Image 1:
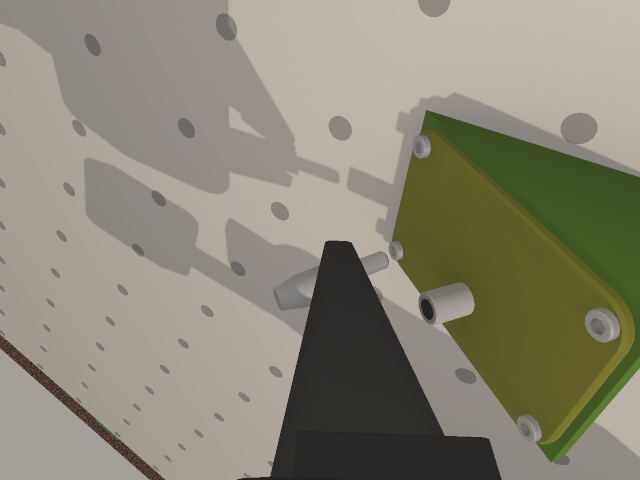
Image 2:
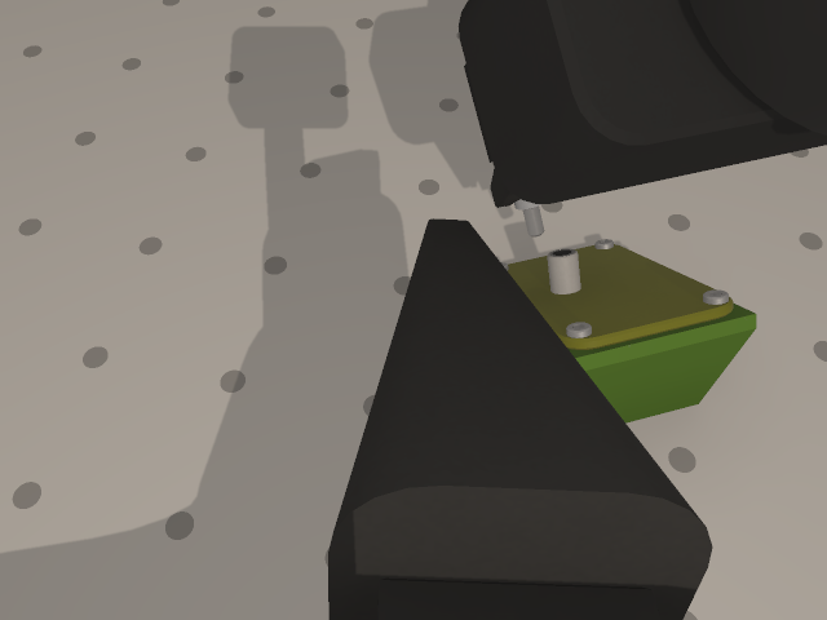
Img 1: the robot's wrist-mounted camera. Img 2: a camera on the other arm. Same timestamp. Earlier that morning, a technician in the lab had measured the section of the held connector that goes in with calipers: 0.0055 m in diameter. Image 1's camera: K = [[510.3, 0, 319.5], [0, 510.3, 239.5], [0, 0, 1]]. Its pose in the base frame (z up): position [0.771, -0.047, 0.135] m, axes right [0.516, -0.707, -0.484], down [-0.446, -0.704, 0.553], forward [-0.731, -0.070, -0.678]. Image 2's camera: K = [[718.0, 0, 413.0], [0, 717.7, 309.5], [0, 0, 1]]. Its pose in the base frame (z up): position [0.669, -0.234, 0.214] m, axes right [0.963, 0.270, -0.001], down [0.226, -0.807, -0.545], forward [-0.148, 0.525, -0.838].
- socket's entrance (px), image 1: [427, 309]
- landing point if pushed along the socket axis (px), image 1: [389, 257]

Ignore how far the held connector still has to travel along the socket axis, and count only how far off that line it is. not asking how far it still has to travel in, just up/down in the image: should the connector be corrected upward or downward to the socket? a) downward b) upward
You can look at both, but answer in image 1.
a
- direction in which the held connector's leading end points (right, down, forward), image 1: [0.91, -0.32, 0.27]
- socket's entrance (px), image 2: [562, 252]
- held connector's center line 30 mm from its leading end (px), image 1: [293, 293]

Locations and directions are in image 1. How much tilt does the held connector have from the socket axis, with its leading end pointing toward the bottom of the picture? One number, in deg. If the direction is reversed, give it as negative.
-6

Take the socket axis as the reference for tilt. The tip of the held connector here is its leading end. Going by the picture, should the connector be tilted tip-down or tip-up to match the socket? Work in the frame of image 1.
tip-down
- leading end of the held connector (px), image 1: [385, 258]

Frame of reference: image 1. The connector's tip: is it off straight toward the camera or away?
Toward, by 5°.

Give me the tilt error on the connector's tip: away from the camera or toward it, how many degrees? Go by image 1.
Toward the camera, 5°
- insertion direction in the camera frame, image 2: [0.16, 0.93, 0.33]
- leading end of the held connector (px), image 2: [536, 234]

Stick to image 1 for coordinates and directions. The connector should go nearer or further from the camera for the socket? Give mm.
Nearer, 13 mm.
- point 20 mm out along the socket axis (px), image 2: [556, 189]
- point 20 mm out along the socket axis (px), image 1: [361, 328]
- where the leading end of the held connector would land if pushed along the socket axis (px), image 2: [537, 238]
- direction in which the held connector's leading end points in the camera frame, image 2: [0.28, 0.88, 0.38]
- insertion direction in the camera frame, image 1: [0.92, -0.20, 0.34]
